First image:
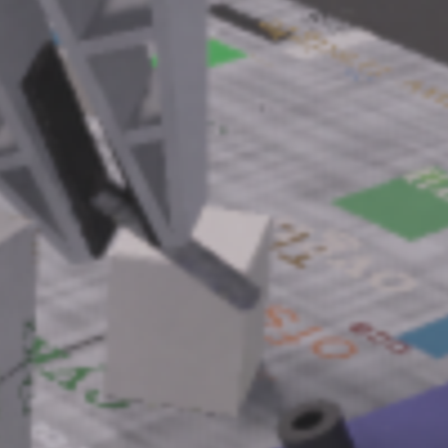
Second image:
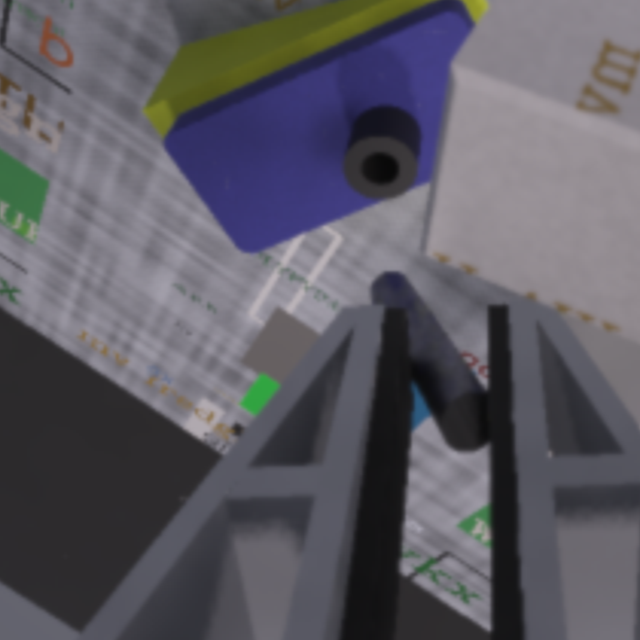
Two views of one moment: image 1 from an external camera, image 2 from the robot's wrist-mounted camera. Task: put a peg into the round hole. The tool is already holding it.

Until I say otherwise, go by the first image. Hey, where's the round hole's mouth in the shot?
[308, 420]

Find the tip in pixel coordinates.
[248, 297]

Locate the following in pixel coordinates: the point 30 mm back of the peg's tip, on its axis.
[116, 201]

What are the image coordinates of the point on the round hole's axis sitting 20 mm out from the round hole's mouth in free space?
[266, 314]

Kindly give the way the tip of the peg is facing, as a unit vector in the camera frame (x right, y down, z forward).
[0.67, 0.43, 0.60]

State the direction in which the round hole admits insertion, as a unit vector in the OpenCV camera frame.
[0.35, 0.79, 0.51]

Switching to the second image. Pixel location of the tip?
[390, 291]

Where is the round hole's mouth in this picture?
[380, 168]

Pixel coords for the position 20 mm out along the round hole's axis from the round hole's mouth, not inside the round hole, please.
[363, 262]

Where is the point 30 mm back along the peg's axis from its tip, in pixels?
[455, 397]

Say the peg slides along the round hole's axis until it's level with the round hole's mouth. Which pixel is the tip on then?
[404, 186]

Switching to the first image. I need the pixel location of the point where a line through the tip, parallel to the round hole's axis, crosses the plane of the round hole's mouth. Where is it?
[293, 411]

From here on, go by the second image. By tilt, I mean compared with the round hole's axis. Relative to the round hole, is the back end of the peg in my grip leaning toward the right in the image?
Yes

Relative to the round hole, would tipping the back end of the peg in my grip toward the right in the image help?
No

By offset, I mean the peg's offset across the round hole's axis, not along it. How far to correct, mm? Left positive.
3.7 mm

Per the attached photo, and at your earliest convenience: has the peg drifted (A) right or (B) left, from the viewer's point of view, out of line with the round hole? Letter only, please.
A

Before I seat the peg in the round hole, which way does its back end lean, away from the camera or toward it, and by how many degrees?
Toward the camera, by 26 degrees.

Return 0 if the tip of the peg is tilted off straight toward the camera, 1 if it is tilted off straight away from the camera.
1

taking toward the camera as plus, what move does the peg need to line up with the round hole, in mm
+2.3 mm
